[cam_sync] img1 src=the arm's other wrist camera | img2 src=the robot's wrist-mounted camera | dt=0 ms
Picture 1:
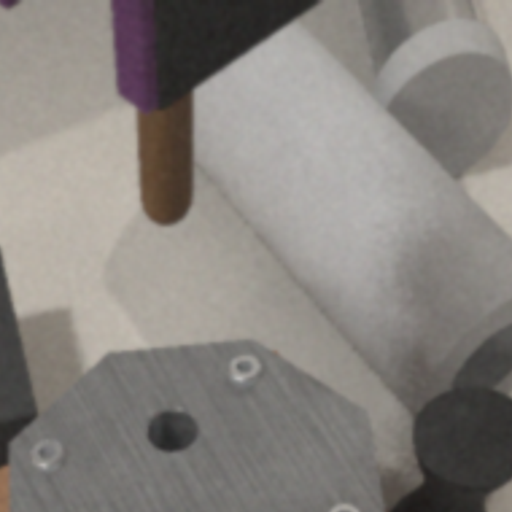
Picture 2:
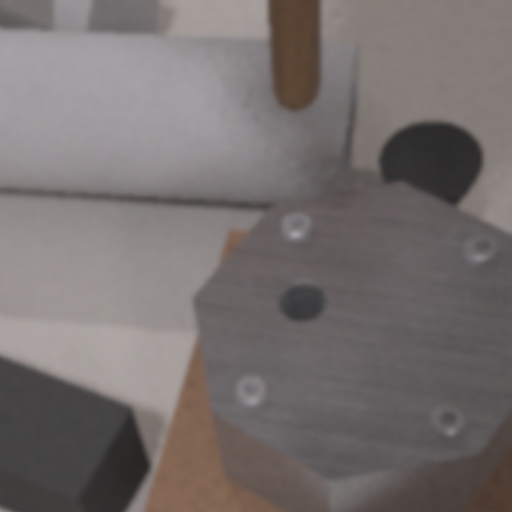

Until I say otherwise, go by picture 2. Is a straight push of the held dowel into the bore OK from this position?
Yes. It's lined up and straight, so guide it straight in.
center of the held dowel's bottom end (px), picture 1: (167, 218)
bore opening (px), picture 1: (172, 429)
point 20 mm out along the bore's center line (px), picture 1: (170, 339)
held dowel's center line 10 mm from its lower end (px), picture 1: (165, 147)
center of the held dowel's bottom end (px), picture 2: (296, 104)
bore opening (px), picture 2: (302, 301)
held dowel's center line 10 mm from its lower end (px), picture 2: (295, 38)
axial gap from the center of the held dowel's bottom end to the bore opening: 41.1 mm
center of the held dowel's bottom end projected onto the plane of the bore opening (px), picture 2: (303, 301)
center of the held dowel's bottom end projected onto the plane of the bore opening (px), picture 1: (172, 430)
